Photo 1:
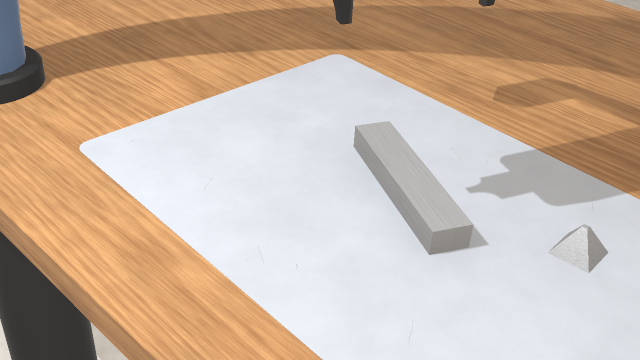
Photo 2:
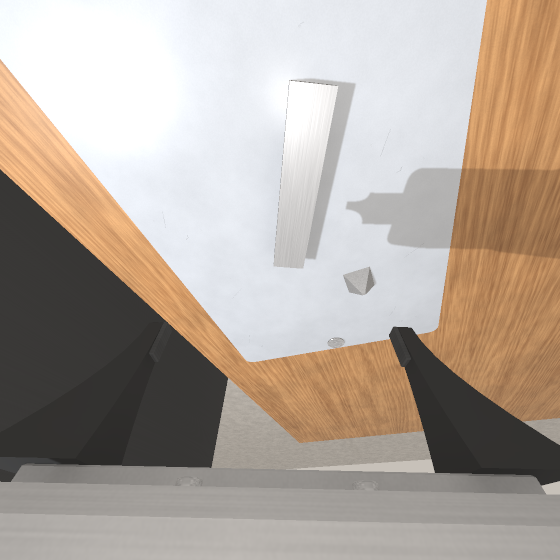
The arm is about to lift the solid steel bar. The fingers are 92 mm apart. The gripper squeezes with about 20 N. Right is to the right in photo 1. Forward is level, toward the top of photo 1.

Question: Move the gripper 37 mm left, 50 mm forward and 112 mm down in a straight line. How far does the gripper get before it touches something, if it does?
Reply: All the way
